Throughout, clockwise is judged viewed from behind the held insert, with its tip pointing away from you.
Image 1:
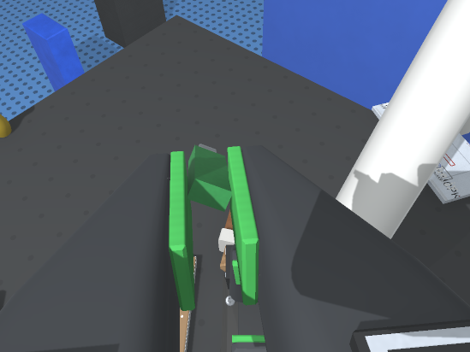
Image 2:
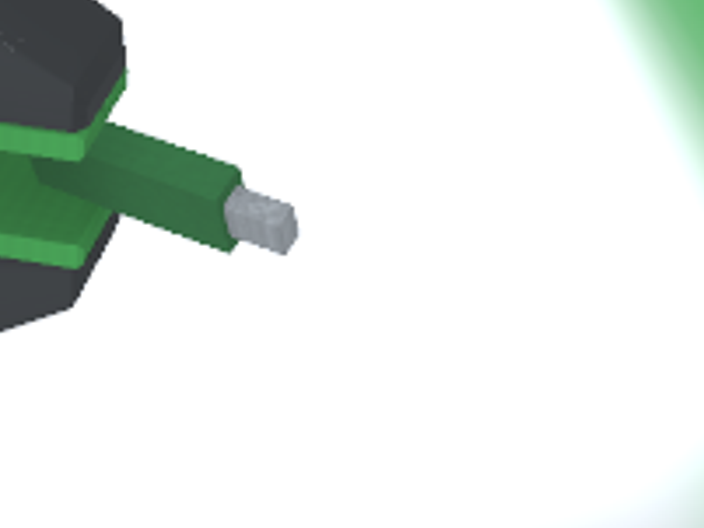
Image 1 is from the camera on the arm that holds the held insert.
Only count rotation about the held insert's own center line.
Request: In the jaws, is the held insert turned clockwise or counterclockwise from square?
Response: clockwise
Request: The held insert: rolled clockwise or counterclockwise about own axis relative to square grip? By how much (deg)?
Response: clockwise, 26°
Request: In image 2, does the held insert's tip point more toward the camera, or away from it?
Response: toward
